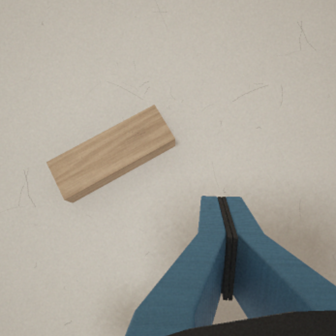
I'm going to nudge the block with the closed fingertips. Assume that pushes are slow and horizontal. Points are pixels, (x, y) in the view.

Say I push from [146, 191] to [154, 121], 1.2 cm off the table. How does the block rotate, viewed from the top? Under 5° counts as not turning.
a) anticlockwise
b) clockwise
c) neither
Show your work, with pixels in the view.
In the view, it goes mostly up.
The center of mass is at [113, 153].
The push's line passes right of the center of mass.
Pushing up, right of the center of mass, turns it counterclockwise.
Answer: a
